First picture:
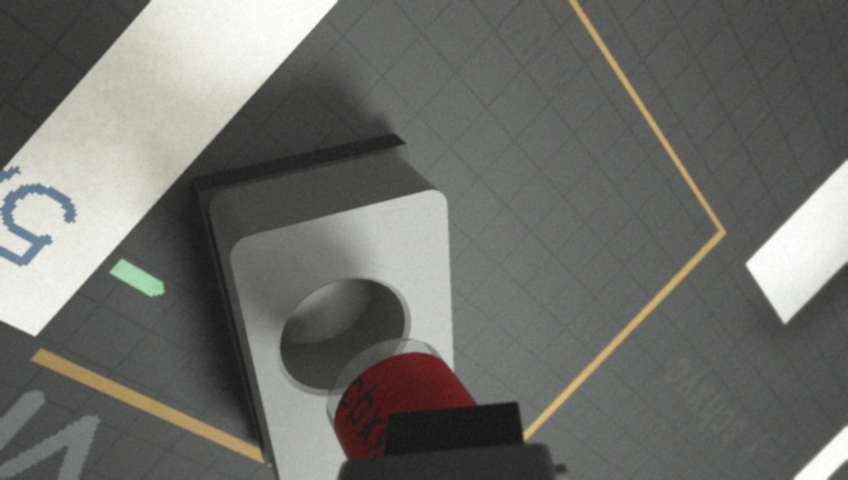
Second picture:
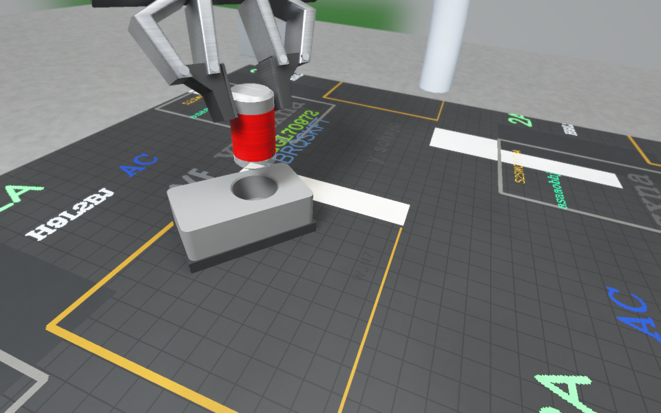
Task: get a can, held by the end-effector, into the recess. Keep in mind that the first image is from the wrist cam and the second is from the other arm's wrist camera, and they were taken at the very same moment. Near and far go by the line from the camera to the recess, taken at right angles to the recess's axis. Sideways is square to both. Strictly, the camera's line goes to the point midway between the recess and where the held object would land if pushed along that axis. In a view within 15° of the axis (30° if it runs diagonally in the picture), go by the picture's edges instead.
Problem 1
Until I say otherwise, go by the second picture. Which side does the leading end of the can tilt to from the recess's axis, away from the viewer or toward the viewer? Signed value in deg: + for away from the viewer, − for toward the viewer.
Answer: 0
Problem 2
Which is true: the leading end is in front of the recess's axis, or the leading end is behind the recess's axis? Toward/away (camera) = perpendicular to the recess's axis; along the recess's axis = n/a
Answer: In front
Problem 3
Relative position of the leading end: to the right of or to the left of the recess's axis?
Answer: Right
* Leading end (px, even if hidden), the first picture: (384, 386)
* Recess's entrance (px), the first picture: (346, 338)
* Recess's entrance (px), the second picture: (255, 186)
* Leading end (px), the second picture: (255, 160)
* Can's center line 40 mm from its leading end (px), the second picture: (251, 101)
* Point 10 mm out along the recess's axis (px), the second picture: (254, 174)
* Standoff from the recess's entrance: 20.8 mm
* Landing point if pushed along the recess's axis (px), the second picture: (257, 186)
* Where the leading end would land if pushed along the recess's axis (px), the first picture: (351, 332)
